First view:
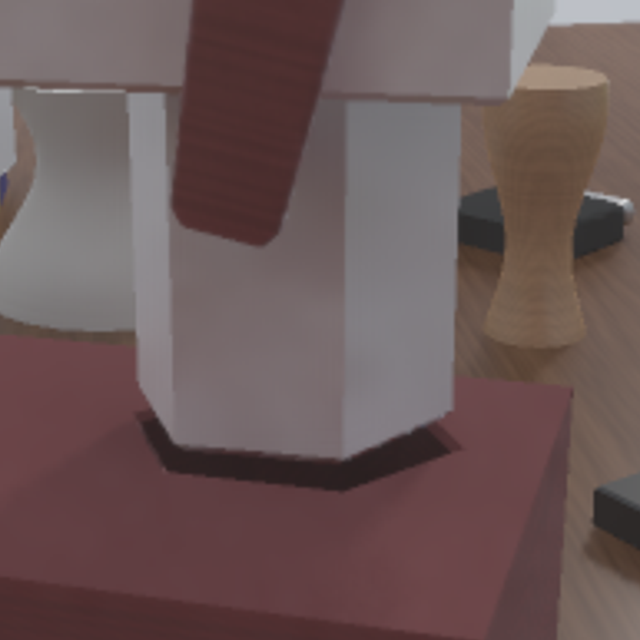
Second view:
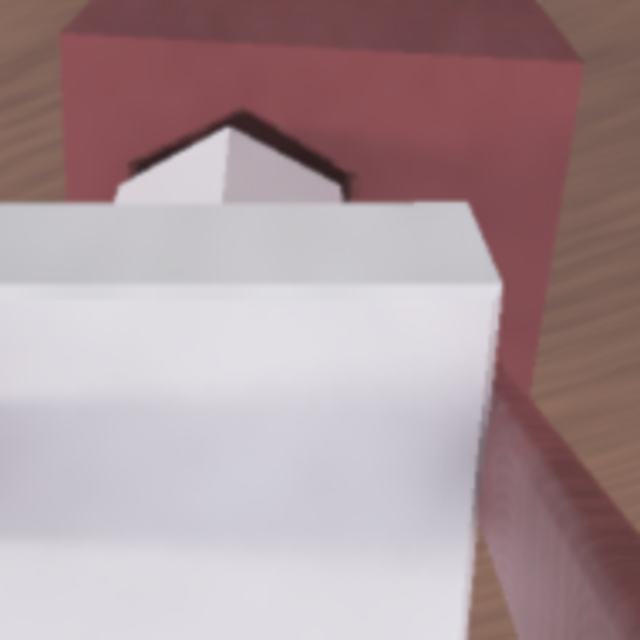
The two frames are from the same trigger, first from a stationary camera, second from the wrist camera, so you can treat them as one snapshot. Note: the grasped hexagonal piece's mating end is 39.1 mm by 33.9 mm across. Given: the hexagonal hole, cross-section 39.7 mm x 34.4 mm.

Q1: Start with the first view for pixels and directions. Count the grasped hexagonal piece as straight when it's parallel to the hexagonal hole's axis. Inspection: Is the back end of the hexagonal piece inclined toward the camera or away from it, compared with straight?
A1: The back end is inclined 4° toward the camera.

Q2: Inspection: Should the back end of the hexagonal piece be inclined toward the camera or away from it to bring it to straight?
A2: The back end should be inclined 4° away from the camera.

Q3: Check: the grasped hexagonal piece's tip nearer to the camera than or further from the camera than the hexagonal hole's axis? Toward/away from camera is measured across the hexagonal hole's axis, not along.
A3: further

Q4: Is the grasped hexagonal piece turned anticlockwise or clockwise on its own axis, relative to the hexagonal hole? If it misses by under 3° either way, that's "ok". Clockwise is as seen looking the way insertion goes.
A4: ok

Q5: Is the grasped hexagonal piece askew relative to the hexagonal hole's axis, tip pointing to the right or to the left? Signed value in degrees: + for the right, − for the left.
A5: 1
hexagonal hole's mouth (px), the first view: (293, 430)
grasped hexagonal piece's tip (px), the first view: (291, 406)
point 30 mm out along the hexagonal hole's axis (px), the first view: (297, 187)
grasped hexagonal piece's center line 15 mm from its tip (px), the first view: (291, 289)
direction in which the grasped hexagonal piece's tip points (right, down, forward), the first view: [0.01, 0.94, 0.34]
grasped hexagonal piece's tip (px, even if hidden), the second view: (231, 238)
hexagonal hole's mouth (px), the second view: (241, 228)
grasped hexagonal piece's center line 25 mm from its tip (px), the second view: (225, 323)
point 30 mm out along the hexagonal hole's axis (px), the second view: (222, 329)
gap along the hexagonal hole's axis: 0.3 cm
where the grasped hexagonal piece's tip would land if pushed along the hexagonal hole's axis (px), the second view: (232, 231)
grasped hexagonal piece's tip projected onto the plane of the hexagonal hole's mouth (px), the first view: (291, 426)

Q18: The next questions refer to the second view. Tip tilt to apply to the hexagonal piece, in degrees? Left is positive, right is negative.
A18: -4°

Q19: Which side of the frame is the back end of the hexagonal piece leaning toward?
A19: Right
